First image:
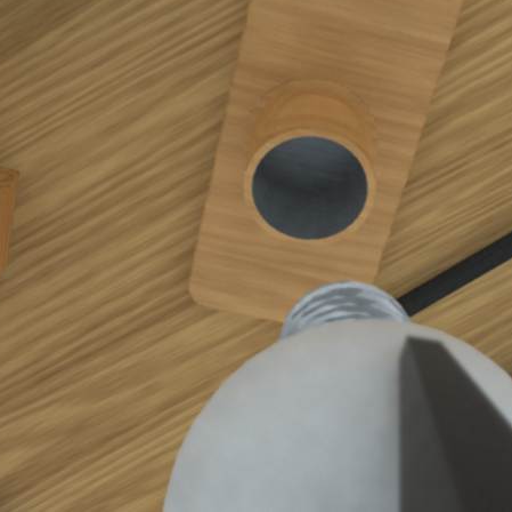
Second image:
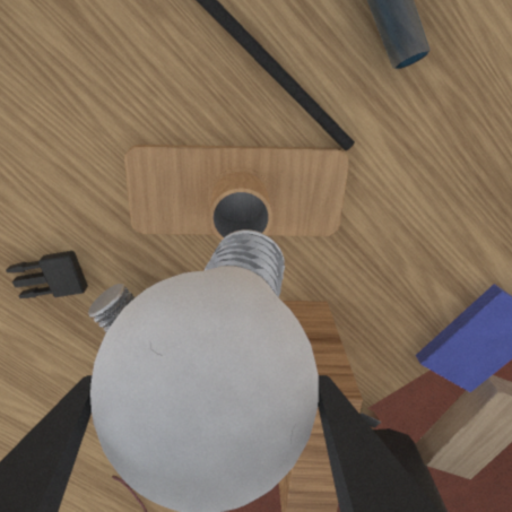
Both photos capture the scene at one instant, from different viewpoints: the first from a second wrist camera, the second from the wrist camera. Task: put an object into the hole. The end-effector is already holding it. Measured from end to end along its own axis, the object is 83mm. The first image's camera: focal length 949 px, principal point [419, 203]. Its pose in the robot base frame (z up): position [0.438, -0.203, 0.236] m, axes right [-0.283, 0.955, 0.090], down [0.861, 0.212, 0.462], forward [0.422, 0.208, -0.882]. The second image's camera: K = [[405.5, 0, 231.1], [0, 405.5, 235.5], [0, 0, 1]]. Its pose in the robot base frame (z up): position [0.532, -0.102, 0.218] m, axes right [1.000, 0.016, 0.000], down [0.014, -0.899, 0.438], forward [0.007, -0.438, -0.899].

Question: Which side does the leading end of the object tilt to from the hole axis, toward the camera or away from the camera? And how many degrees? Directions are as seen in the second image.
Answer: 0°
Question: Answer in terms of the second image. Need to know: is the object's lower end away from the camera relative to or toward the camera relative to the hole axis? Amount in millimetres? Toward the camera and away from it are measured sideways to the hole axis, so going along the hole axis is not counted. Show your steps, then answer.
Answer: The second image: leading end at [249, 260], hole at [240, 218]
The first image: leading end at [346, 343], hole at [310, 189]
Let g be the gap along the axis, d the offset away from the second image's camera, and s the offset to the right in the second image
s ≈ 2.5 mm
In the second image it looks 15.2 mm out along the axis: 0.4 g + 0.92 d - 0.01 s = 15.2
In the first image it looks 28.4 mm out along the axis: 0.45 g - 0.11 d + 0.89 s = 28.4
Solving: g = 56.2 mm, d = -7.9 mm
Answer: toward, 7.9 mm
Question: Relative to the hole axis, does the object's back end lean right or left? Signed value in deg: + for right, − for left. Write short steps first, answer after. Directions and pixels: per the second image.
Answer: Leading end at [249, 260]
50 mm back along its center line: [214, 359]
If it were straight, that would be at [257, 359]
The difference has a component of 43.6 px left
At about 4.0 px/mm, that's 43.6 / 4.0 = 10.9 mm
Its back end leans asin(10.9 / 50) = 13° that way, so its leading end points right
Answer: -13
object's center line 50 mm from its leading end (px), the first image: [365, 490]
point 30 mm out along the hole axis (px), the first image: [308, 254]
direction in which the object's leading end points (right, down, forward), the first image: [-0.13, -0.26, 0.96]
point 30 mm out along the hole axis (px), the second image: [242, 246]
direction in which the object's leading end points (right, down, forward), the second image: [0.22, -0.45, 0.87]
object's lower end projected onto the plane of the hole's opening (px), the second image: [245, 202]
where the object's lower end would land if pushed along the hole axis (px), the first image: [341, 203]
